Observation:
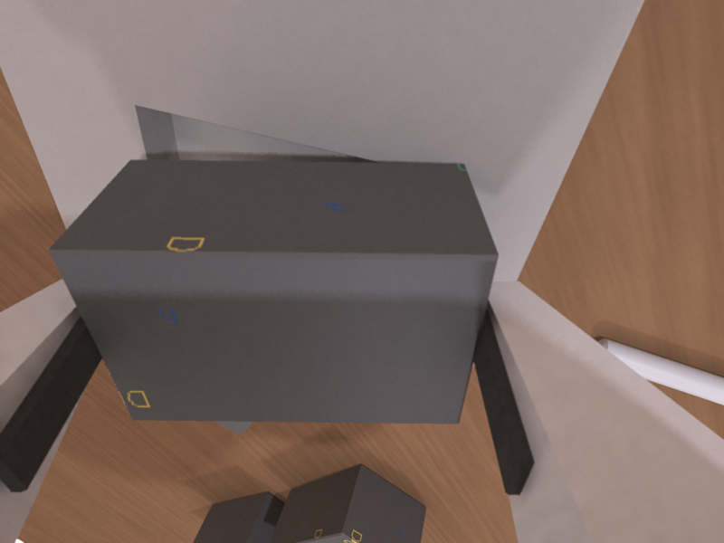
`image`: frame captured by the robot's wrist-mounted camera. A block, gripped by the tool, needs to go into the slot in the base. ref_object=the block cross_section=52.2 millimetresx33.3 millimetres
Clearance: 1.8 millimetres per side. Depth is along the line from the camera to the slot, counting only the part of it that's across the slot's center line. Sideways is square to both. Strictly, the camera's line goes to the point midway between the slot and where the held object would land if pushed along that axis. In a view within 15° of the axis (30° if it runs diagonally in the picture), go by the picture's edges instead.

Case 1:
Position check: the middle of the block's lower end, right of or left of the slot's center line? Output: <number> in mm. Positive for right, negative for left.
5.6
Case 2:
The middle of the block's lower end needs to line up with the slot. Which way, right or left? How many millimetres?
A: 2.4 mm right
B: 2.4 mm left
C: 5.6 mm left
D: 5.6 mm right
C
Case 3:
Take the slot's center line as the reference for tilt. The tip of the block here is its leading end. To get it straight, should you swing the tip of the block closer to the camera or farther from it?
closer
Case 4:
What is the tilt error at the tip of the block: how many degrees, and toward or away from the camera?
10° away from the camera
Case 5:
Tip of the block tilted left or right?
Left
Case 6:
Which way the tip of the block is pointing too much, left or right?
It points too much to the left.
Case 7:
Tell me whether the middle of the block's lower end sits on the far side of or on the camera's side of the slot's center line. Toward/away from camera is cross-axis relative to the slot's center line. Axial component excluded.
camera's side
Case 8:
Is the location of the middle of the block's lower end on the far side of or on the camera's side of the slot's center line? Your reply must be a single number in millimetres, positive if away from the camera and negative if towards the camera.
-5.6
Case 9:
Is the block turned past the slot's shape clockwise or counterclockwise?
counterclockwise
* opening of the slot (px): (282, 225)
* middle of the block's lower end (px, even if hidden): (304, 246)
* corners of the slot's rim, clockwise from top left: (134, 104), (442, 176), (404, 324), (170, 259)
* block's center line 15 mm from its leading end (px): (294, 302)
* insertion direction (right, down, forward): [0.26, -0.63, 0.73]
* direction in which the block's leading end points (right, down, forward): [0.01, -0.62, 0.79]
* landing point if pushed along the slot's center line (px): (318, 223)
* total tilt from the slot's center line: 15°
